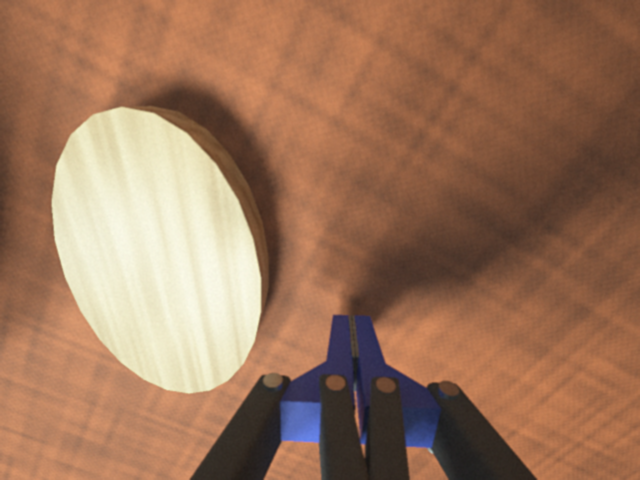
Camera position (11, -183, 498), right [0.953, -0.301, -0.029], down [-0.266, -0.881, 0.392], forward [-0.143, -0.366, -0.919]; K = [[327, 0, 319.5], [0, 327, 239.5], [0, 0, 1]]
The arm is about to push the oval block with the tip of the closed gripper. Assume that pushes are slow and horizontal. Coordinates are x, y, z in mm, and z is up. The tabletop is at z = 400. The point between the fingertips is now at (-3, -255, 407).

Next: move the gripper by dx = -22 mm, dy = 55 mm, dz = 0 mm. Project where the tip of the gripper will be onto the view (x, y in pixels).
(225, 199)

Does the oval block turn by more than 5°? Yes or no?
Yes

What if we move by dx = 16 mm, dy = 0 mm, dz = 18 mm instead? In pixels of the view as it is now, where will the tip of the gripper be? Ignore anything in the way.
(407, 360)

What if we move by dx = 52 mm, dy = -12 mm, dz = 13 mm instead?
(531, 350)

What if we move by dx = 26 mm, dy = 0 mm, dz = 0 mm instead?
(425, 314)
